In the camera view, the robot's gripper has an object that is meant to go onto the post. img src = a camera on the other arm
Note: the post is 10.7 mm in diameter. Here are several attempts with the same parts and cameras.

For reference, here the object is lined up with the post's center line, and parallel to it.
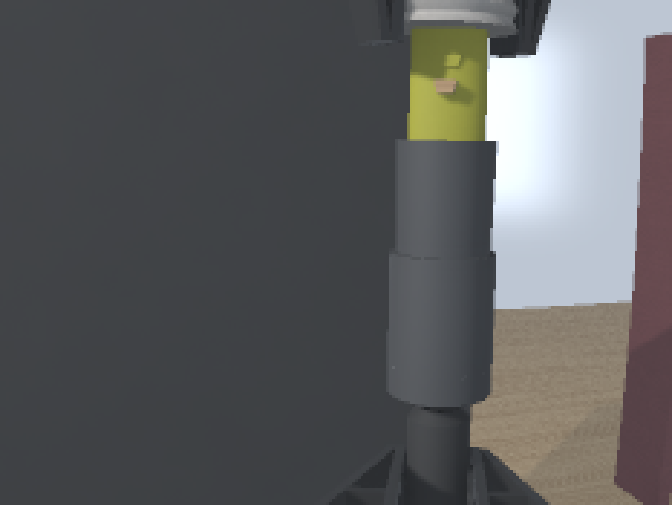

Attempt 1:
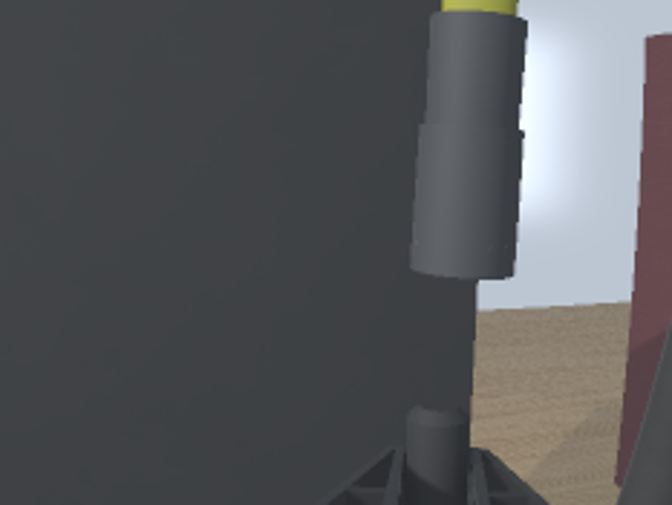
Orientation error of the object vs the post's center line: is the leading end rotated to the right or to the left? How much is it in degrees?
Left, 2°
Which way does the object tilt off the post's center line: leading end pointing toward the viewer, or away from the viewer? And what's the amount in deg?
Toward, 2°
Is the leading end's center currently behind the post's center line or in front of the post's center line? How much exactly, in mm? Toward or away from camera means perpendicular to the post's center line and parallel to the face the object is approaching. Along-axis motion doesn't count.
Behind, 2 mm
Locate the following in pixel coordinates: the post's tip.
(439,405)
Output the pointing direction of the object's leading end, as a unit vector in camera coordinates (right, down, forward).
[-0.07, 1.00, -0.03]

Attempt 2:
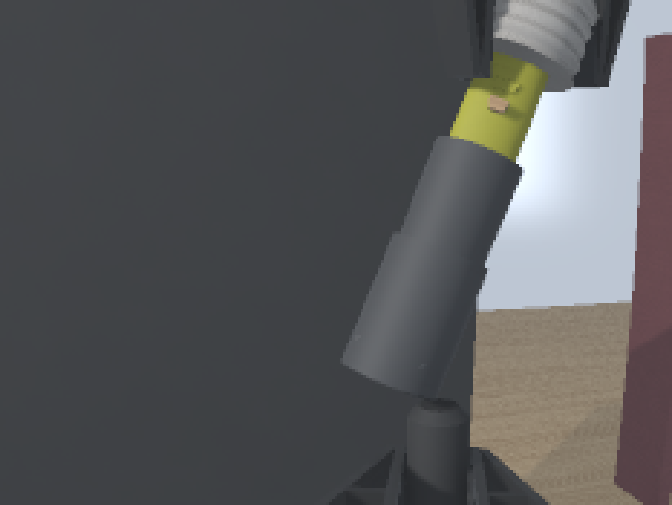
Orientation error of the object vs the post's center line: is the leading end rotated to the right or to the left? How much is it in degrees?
Left, 21°
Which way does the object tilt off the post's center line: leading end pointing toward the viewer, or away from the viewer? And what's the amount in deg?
Toward, 13°
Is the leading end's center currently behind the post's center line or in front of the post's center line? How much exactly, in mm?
Behind, 2 mm
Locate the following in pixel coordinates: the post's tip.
(439,405)
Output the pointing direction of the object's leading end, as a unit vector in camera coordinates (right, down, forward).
[-0.37, 0.90, -0.22]

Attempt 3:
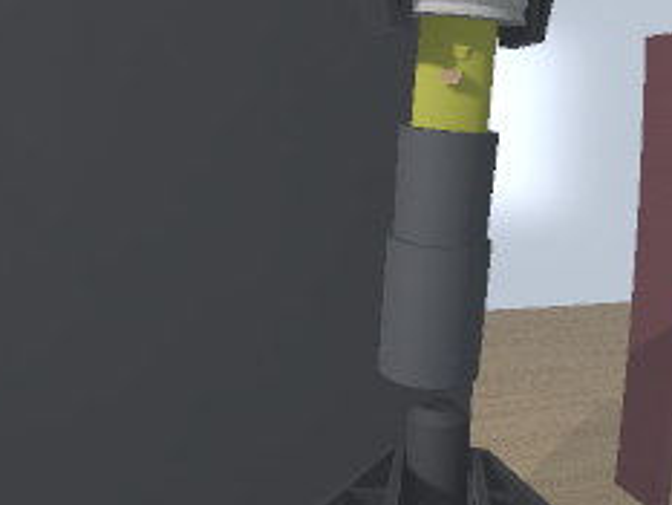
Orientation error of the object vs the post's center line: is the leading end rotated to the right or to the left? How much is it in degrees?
Left, 3°
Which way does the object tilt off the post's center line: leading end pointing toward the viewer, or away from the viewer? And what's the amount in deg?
Away, 5°
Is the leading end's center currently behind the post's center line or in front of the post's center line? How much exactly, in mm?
Behind, 5 mm
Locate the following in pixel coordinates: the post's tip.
(439,405)
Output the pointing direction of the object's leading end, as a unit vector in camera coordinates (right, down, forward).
[-0.09, 0.99, 0.09]

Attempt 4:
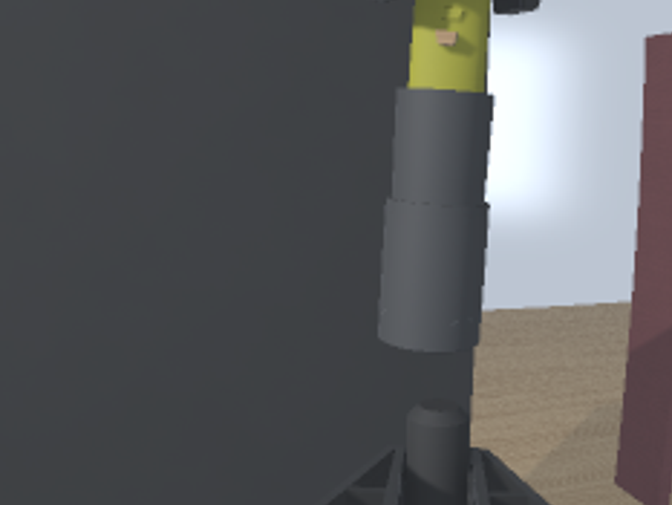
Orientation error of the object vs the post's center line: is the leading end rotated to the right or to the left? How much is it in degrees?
Left, 2°
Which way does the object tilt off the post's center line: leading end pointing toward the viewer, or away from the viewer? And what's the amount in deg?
0°
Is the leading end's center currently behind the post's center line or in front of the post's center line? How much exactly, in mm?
Behind, 4 mm
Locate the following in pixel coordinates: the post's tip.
(439,405)
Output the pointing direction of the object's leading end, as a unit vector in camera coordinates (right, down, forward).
[-0.07, 1.00, 0.01]

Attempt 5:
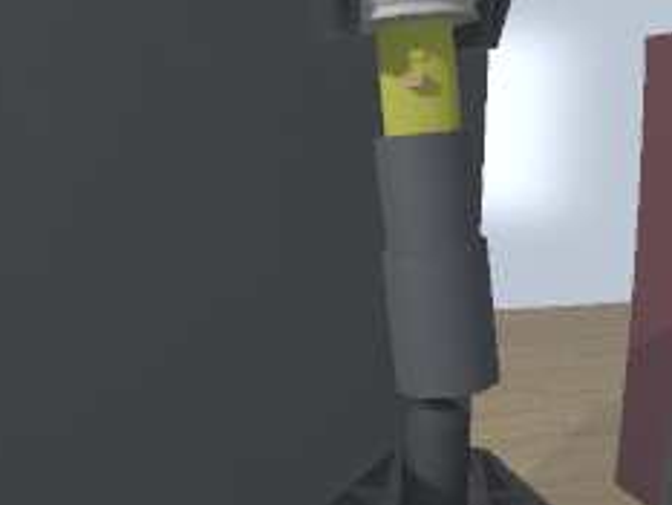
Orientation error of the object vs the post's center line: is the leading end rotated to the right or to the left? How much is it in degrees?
Right, 7°
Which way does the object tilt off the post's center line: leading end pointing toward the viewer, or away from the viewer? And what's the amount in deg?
0°
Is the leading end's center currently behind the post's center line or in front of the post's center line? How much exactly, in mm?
Behind, 1 mm
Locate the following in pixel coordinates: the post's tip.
(439,405)
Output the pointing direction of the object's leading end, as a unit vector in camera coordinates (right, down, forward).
[0.10, 1.00, 0.00]

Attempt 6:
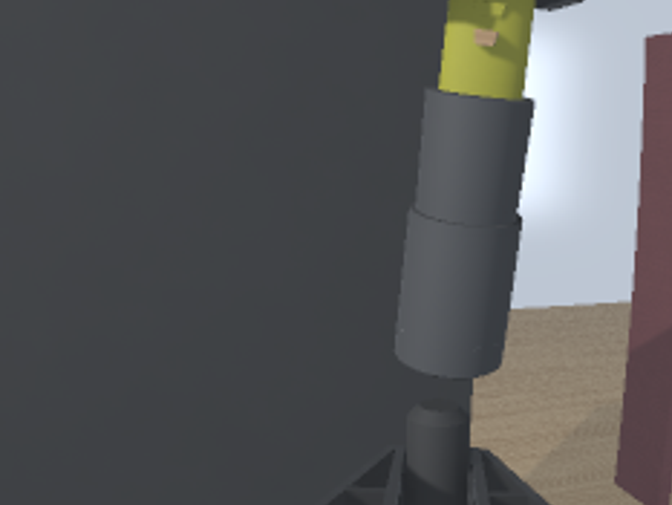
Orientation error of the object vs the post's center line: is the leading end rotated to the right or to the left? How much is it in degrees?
Left, 5°
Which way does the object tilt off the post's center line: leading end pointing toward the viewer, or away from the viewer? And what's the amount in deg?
Away, 8°
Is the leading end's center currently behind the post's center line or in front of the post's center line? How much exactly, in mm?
In front, 5 mm
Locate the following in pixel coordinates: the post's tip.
(439,405)
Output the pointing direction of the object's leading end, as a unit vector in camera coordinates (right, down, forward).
[-0.12, 0.98, 0.14]

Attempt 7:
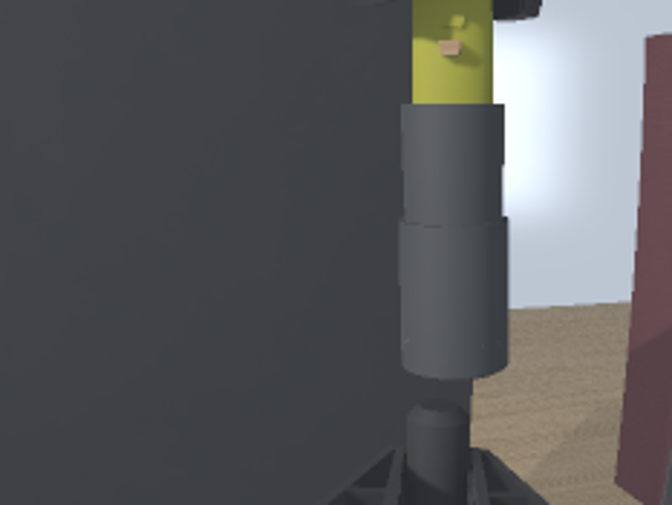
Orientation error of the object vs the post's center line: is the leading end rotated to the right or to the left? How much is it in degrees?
Right, 2°
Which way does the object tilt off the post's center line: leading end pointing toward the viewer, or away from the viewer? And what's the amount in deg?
Away, 2°
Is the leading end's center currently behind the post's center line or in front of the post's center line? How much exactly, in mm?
In front, 3 mm
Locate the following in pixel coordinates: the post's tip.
(439,405)
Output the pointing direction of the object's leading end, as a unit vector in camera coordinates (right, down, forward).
[0.01, 1.00, 0.03]
